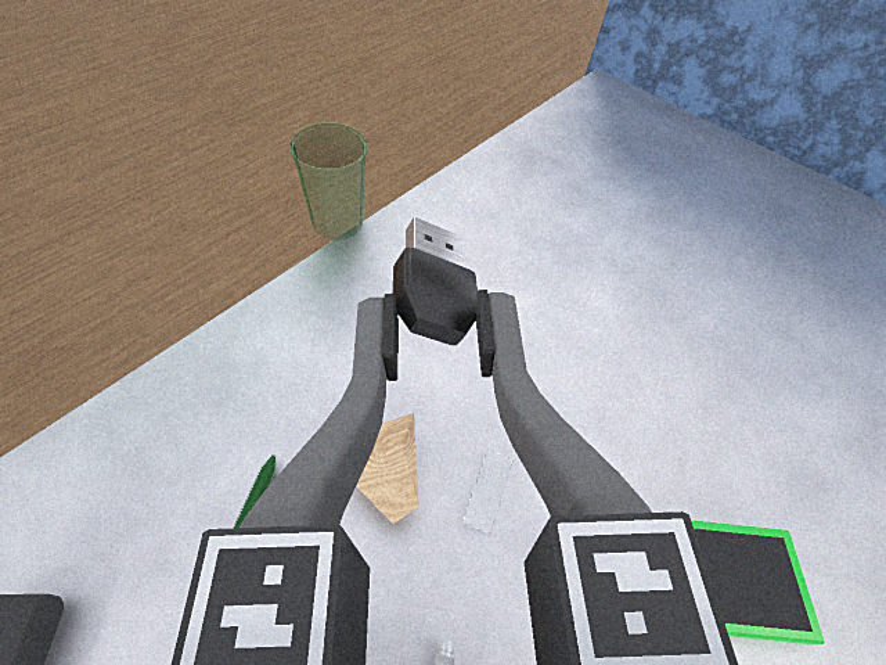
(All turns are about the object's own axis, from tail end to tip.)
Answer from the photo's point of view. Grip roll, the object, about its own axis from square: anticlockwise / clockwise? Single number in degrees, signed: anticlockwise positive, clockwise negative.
-31
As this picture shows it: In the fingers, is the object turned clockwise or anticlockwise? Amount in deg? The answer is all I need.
31° clockwise
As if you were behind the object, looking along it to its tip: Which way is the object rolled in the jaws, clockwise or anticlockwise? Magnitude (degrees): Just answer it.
31° clockwise
